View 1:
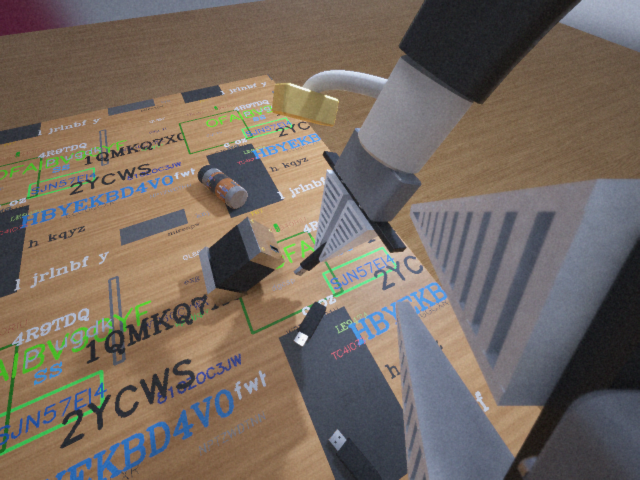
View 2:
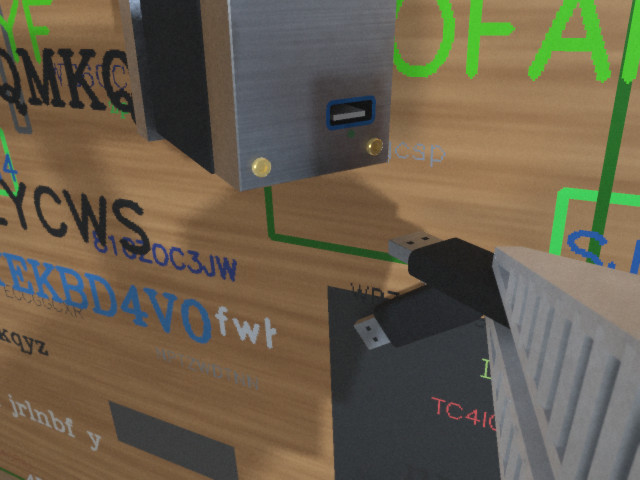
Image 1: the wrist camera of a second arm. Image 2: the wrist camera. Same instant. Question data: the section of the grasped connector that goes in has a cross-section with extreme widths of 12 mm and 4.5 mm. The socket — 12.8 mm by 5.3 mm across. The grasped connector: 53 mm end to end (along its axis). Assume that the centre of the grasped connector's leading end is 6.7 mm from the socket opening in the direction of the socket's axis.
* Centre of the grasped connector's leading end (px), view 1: (296, 274)
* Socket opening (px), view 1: (274, 248)
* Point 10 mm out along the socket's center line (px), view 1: (280, 244)
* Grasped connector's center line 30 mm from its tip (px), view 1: (316, 257)
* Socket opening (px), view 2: (351, 112)
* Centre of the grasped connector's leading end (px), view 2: (404, 242)
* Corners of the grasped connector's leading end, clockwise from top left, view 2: (387, 239), (421, 230), (420, 244), (387, 254)
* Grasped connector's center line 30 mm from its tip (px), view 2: (484, 279)
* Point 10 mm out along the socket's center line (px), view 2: (375, 120)
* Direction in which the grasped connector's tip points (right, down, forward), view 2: [-0.52, -0.30, 0.80]
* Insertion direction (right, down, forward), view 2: [-0.52, -0.37, 0.77]
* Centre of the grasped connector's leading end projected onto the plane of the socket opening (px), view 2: (390, 233)
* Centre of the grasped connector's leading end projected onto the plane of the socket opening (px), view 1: (292, 277)

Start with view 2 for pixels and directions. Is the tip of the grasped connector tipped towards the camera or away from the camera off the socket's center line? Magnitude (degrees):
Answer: Away, 2 degrees

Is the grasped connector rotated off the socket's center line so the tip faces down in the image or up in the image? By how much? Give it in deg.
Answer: Down, 4 degrees

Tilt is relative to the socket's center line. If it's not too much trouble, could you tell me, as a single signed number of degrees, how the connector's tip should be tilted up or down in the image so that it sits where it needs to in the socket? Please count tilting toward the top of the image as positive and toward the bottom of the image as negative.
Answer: +4°

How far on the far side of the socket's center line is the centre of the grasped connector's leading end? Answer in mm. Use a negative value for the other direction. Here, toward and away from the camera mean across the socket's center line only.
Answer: +31.7
